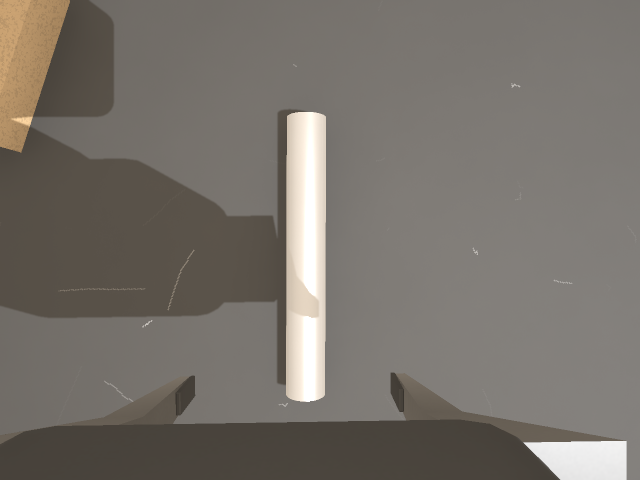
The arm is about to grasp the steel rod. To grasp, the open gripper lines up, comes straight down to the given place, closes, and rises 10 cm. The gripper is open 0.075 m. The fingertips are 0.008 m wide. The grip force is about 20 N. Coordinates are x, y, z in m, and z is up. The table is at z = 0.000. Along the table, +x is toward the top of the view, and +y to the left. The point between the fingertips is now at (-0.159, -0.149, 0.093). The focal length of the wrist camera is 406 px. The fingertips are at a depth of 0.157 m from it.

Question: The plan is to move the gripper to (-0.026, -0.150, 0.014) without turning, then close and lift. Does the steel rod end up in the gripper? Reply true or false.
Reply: false

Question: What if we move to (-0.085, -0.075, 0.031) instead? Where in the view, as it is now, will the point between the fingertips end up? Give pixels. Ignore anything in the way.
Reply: (161, 203)

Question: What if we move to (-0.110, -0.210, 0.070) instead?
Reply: (435, 253)
